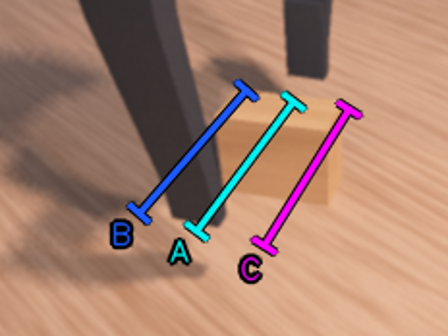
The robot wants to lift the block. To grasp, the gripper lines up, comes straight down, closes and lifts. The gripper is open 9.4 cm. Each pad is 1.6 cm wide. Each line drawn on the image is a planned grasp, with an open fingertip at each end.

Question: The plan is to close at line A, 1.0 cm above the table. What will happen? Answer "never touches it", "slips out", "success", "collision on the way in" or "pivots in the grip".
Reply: success
